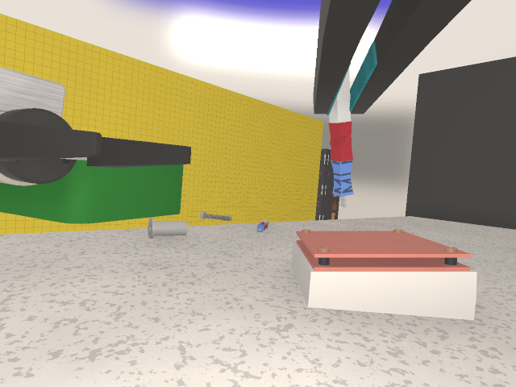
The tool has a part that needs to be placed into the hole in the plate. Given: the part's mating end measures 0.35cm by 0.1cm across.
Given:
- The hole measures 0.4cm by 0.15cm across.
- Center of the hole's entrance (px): x=338, y=247
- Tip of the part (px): x=343, y=206
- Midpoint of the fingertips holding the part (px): x=337, y=106
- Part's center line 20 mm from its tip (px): x=341, y=163
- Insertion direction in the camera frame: [0.00, 1.00, 0.04]
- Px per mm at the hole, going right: 2.1
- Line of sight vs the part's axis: 72.3°

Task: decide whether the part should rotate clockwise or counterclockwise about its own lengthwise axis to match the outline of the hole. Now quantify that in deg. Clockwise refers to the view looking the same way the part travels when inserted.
Hard to tell from this view: somewhere between 29.0° clockwise and 29.0° counterclockwise. A closer look or another angle would help.

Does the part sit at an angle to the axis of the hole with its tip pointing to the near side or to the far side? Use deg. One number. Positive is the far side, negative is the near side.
13.4

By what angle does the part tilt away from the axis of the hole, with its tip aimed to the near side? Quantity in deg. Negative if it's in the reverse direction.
-13.4

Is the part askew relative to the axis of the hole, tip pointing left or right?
Right

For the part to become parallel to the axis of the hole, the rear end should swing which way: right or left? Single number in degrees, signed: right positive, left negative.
2.7

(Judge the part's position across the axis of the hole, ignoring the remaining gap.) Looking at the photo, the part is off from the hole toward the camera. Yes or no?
Yes

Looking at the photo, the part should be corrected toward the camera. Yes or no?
No

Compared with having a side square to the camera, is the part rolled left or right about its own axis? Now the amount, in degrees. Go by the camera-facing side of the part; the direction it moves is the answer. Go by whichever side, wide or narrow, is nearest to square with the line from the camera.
Hard to tell from this view: probably between 18.0° right and 77.0° right. I'd look again from closer, or from another side.

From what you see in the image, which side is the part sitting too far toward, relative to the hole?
The right

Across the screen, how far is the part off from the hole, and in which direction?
1.9 mm to the right

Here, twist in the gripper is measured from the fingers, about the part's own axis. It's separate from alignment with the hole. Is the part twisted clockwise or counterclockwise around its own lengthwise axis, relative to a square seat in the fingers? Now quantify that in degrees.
Unclear from this view: probably between 1.0° counterclockwise and 59.0° counterclockwise. I'd look again from closer, or from another side.
